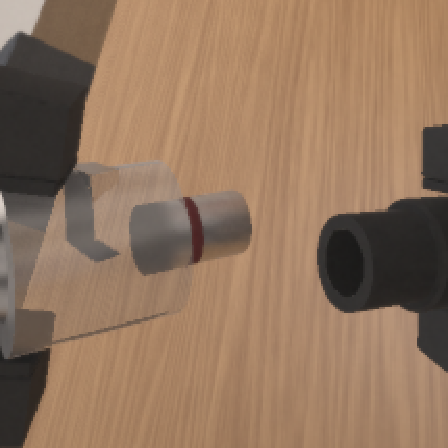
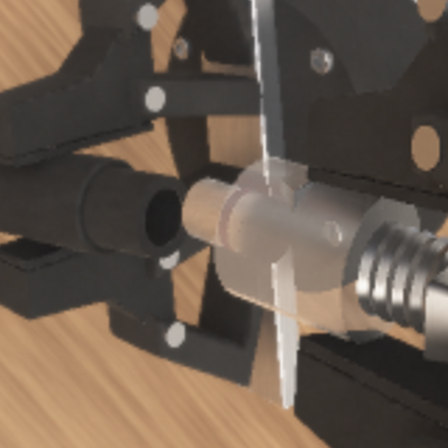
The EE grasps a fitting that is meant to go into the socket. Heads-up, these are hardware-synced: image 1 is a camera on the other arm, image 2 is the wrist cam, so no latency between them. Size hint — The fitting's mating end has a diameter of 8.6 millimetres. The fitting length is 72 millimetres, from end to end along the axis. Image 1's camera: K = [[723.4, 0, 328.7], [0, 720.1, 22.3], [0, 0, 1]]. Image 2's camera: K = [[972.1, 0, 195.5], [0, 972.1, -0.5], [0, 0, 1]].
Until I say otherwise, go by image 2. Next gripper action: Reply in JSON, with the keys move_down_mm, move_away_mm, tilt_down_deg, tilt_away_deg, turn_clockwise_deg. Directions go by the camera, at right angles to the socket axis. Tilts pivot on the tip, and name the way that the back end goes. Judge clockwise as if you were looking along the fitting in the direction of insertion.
{"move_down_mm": 2.5, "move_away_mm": 8.1, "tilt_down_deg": -7, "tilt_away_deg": -1, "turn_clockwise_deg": 0}
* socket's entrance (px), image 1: (343, 262)
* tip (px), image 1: (238, 221)
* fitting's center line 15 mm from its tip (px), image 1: (129, 242)
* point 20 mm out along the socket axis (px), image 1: (212, 278)
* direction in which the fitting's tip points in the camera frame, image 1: [0.83, -0.03, 0.55]
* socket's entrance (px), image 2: (164, 217)
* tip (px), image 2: (200, 206)
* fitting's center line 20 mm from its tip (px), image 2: (315, 245)
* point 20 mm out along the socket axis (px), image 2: (267, 236)
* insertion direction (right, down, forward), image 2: [-0.77, 0.00, 0.64]
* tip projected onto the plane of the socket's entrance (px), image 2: (133, 195)
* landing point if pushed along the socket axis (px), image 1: (318, 215)
